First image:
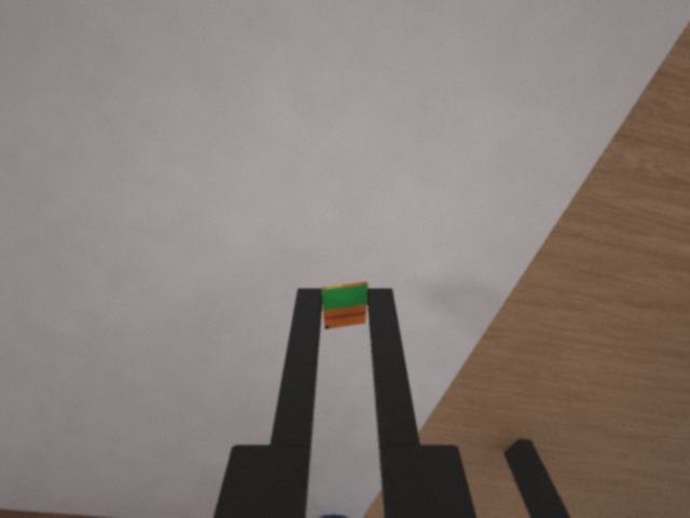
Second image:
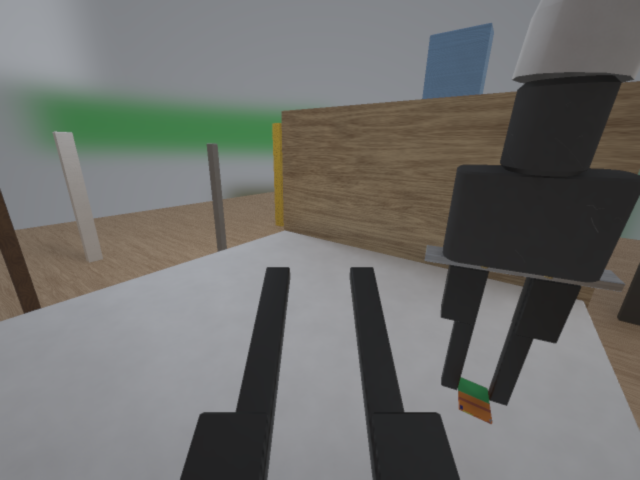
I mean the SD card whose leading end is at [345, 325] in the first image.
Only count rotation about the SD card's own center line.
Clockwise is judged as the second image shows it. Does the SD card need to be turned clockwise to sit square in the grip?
no

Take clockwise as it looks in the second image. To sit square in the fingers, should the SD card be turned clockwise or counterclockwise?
counterclockwise
